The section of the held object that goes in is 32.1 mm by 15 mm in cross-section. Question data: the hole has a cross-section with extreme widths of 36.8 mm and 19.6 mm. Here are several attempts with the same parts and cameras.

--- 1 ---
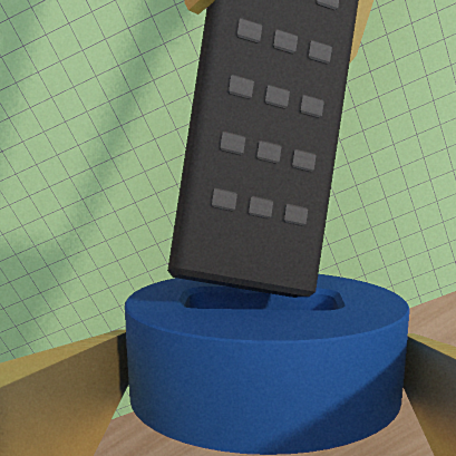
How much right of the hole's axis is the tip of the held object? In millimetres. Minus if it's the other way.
-5
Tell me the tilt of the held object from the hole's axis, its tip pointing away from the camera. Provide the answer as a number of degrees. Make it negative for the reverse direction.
-17
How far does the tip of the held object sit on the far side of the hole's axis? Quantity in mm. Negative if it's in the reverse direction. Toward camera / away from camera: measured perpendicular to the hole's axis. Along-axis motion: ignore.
-9
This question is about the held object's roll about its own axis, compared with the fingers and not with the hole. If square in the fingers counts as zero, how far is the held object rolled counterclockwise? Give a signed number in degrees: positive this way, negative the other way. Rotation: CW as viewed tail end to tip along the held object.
-16
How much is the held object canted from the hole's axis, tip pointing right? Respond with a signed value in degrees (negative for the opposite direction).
-8
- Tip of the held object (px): (240, 286)
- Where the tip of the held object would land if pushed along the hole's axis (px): (240, 306)
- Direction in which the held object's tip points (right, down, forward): [-0.15, 0.99, -0.01]

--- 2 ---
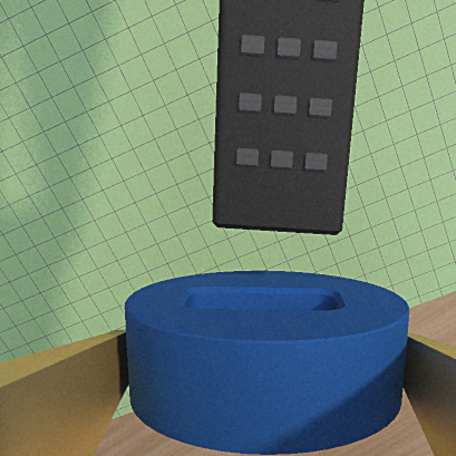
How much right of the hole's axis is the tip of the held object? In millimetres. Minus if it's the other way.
+4
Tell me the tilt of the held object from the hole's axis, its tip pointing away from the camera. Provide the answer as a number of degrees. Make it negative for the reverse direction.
0
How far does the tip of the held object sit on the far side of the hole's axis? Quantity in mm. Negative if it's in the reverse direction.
+12
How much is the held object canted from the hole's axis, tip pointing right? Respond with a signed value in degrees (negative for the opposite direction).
-3
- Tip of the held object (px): (276, 228)
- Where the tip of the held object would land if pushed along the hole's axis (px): (275, 286)
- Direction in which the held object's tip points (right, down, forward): [-0.07, 0.95, 0.29]

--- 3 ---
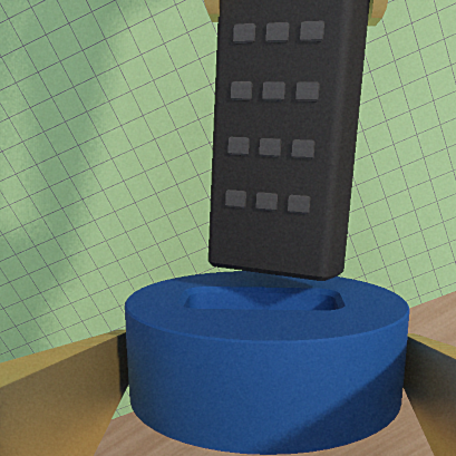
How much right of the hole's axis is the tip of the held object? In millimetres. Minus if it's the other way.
+3
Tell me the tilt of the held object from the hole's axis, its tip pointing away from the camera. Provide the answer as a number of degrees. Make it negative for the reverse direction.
-3
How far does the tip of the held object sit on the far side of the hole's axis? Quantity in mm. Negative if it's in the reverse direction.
+6
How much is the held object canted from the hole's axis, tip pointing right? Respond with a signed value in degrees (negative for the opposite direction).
-3
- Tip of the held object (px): (275, 270)
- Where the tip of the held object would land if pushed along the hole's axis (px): (275, 292)
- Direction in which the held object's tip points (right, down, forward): [-0.07, 0.97, 0.24]

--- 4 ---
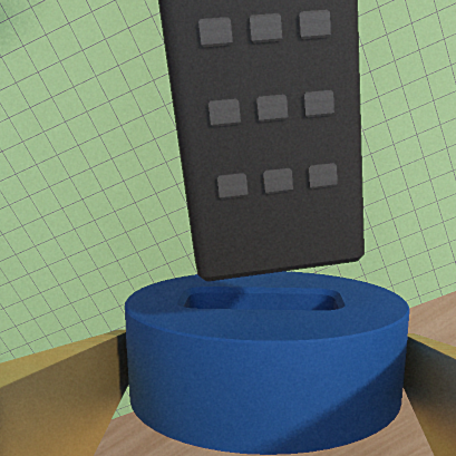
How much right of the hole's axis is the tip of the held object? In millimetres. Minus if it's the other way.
+3
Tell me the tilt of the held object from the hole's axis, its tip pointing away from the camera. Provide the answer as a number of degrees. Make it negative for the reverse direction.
+6
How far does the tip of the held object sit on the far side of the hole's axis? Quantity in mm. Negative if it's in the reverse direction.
-24
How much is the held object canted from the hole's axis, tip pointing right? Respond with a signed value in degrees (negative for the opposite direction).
+6
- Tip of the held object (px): (278, 262)
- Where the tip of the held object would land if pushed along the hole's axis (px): (276, 326)
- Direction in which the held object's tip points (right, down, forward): [0.08, 0.92, 0.39]

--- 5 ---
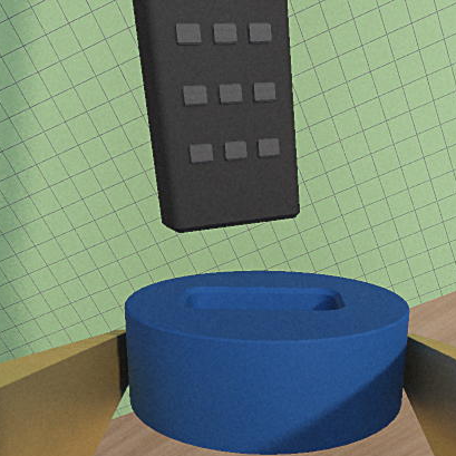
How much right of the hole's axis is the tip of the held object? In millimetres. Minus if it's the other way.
-7
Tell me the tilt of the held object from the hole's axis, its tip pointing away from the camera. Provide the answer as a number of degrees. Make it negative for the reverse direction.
+1
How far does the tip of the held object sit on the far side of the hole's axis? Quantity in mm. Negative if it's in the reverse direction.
+8
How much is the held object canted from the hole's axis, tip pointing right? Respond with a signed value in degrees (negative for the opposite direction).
+5
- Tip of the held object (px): (231, 222)
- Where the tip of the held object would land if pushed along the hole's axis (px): (231, 290)
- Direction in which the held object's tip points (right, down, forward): [0.07, 0.95, 0.31]

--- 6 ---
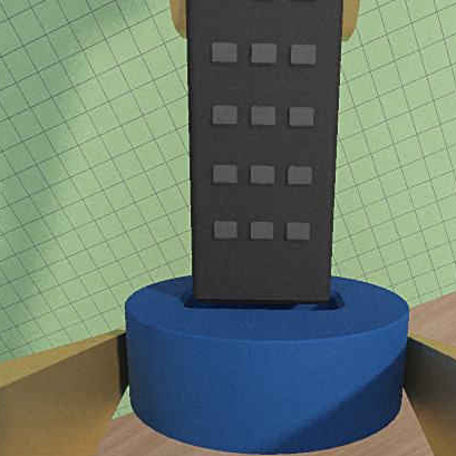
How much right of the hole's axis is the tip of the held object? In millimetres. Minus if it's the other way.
0
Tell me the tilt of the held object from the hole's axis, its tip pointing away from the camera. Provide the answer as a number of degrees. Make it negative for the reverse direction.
0
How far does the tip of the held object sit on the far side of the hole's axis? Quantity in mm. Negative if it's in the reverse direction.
0
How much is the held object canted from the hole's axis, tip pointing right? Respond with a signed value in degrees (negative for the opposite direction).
0
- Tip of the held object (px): (261, 297)
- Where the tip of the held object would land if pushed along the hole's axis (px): (261, 297)
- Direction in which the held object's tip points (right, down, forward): [-0.02, 0.96, 0.29]

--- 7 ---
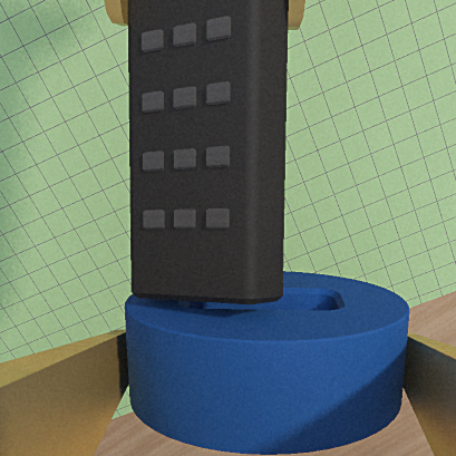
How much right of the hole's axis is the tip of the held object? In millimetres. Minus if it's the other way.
-13
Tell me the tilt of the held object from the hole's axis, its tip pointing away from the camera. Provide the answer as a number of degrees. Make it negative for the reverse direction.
-10
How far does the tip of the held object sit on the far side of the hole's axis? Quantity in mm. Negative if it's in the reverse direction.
-12
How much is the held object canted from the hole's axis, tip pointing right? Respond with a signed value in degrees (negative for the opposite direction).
-1
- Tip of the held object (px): (206, 299)
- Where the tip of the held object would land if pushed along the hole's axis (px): (206, 310)
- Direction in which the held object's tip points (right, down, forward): [-0.02, 0.99, 0.12]
